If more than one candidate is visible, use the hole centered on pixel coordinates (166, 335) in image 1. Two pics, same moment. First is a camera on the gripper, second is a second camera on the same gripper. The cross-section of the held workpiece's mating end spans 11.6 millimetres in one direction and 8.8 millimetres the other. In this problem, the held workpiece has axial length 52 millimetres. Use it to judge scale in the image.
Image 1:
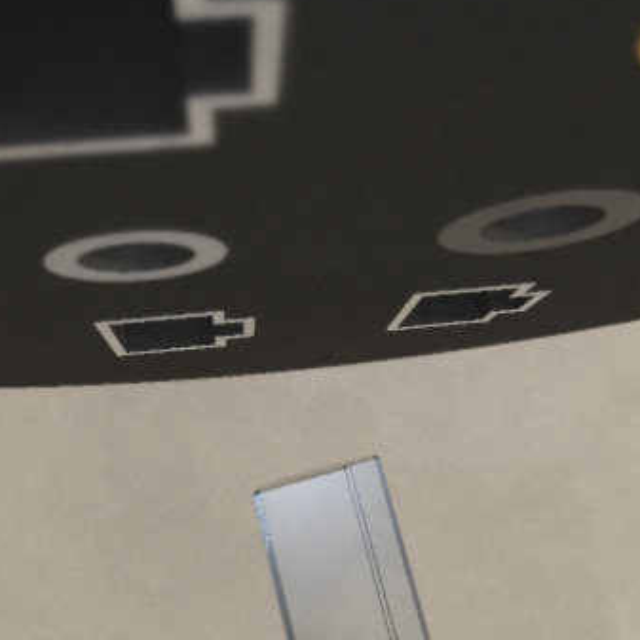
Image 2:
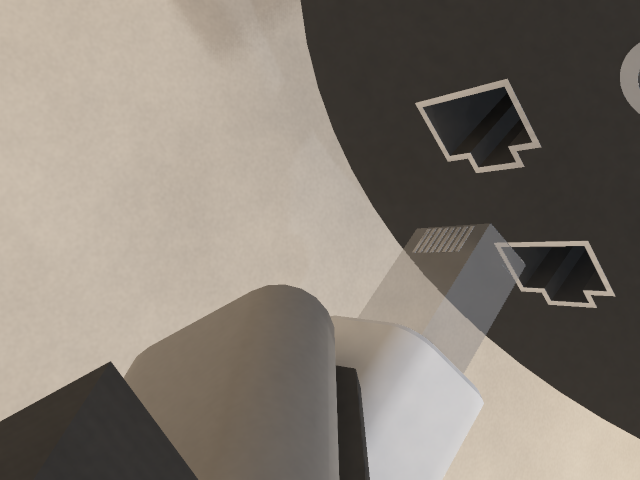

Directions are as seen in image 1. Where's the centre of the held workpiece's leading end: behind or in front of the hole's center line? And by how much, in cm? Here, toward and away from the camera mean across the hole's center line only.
0.13 cm in front
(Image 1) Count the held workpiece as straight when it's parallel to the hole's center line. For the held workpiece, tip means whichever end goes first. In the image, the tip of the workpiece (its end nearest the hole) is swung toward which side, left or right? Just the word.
left
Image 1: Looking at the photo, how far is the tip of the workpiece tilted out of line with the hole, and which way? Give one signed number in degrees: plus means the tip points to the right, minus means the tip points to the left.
-9.3°
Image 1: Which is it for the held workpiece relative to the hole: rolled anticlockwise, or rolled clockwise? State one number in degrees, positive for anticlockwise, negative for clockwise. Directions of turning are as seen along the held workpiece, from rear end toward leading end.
3.9
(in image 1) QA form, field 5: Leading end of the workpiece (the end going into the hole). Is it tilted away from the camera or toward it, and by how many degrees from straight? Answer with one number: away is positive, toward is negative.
-2.9°
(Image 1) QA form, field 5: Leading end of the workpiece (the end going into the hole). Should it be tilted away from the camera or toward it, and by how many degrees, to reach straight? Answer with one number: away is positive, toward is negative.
2.9°
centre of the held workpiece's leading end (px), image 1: [300, 475]
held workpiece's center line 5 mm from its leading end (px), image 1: [319, 549]
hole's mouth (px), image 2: [475, 123]
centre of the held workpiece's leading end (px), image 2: [469, 244]
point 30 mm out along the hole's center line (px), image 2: [312, 302]
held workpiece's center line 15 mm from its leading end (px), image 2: [400, 355]
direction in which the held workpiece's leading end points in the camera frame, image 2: [0.55, -0.76, 0.36]
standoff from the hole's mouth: 1.10 cm
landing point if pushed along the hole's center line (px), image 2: [517, 184]
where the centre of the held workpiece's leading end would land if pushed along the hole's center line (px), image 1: [285, 320]
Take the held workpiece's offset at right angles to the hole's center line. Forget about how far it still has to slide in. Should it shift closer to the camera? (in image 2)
Yes
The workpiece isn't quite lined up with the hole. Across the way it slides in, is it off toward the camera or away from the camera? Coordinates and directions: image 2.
away
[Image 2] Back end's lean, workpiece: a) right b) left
a
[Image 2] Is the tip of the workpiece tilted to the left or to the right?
The tip is tilted to the left.
